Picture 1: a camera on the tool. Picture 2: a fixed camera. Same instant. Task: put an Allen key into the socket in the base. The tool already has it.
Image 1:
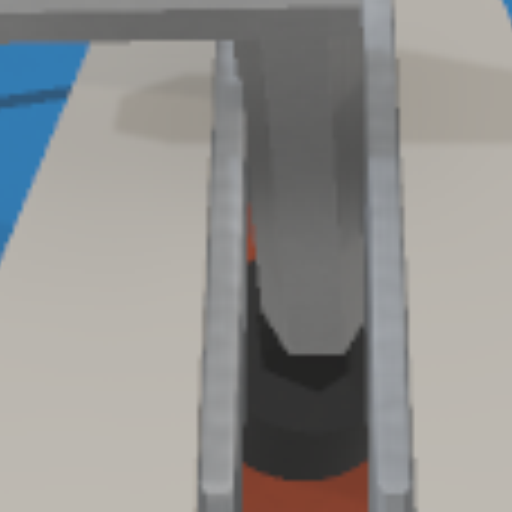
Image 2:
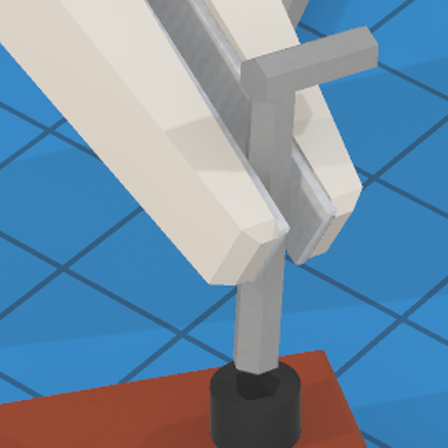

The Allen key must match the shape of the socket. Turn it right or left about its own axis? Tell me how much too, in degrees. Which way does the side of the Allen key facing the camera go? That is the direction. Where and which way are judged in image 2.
left, 23.2 degrees

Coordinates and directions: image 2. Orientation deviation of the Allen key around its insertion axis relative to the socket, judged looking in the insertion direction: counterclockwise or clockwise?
counterclockwise

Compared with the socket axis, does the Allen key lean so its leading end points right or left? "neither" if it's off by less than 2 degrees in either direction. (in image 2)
left

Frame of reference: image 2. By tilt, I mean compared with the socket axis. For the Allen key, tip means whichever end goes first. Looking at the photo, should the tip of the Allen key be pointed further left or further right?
It should be pointed further right.

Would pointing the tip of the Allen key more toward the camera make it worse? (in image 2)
Yes

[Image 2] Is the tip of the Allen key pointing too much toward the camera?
Yes

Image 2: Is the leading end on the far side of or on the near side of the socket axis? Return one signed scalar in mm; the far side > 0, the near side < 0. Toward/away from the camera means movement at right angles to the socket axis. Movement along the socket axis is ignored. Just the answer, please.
-0.1
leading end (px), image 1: [316, 312]
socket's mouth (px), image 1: [311, 337]
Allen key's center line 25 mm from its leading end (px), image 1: [299, 60]
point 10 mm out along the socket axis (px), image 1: [331, 240]
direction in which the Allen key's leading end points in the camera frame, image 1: [0.03, 0.44, 0.90]
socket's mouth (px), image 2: [255, 384]
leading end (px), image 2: [255, 364]
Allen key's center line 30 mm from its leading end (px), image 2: [272, 94]
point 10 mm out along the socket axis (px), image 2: [254, 302]
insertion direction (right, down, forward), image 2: [-0.04, 0.88, 0.48]
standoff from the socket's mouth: 2.6 mm
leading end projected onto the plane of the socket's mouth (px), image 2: [255, 385]
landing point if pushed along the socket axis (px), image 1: [311, 336]
